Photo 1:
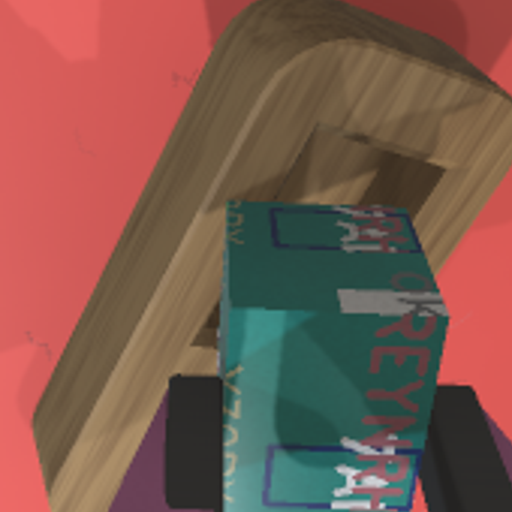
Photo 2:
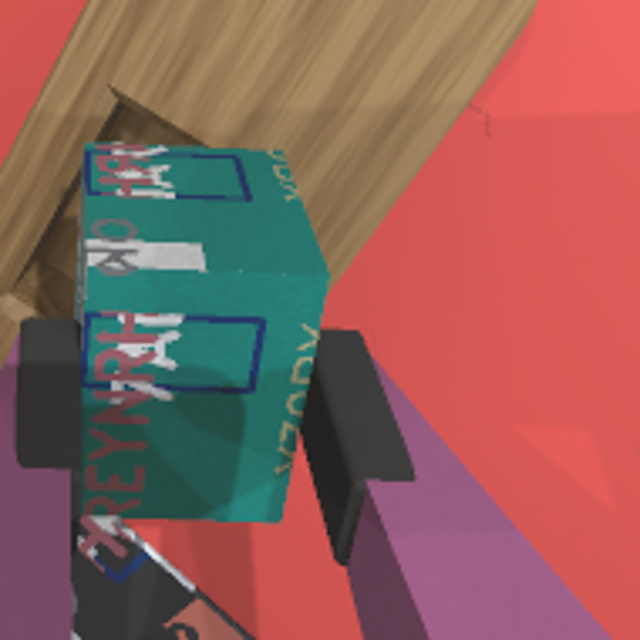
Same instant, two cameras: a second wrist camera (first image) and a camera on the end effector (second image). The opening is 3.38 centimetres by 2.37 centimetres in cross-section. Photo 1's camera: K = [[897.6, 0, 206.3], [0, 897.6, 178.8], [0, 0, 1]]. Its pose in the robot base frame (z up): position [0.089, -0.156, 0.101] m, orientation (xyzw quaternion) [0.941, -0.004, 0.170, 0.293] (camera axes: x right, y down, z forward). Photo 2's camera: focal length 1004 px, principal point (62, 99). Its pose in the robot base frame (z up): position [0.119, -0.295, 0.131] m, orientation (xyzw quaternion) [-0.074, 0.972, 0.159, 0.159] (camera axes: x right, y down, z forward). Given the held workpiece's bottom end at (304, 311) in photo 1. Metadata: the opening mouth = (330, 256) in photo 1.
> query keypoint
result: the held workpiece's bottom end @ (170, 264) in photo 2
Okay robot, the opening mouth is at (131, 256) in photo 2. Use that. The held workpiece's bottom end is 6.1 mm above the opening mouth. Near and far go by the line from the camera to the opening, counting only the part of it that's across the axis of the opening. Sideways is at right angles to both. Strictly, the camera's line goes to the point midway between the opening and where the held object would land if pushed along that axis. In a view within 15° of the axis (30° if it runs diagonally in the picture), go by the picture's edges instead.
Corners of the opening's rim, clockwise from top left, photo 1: (322, 137), (455, 175), (337, 353), (207, 336)
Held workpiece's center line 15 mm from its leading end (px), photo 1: (315, 383)
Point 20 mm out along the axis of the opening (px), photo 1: (400, 357)
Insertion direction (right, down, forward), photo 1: [-0.32, -0.55, 0.77]
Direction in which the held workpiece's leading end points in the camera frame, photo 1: [0.01, -0.45, 0.89]
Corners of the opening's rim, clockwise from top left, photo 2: (112, 104), (277, 206), (149, 396), (3, 300)
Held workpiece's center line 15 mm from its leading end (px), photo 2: (182, 346)
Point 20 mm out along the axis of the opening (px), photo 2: (83, 332)
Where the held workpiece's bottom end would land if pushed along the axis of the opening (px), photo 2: (181, 243)
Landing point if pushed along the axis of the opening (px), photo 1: (286, 282)

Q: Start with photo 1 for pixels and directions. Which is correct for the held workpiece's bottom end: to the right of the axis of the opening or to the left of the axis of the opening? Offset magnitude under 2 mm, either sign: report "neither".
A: Left

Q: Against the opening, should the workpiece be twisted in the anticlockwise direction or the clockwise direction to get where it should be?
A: clockwise

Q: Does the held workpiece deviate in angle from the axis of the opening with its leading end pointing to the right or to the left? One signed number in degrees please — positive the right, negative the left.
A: 12

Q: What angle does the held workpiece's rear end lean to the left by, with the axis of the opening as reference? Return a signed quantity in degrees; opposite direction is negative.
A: 12

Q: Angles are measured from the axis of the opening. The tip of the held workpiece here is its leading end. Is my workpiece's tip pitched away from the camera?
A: Yes.

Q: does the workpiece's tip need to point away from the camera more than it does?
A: no

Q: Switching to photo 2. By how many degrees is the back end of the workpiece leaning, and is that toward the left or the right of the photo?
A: 21°, toward the right.

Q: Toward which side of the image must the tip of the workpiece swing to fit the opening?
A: Right
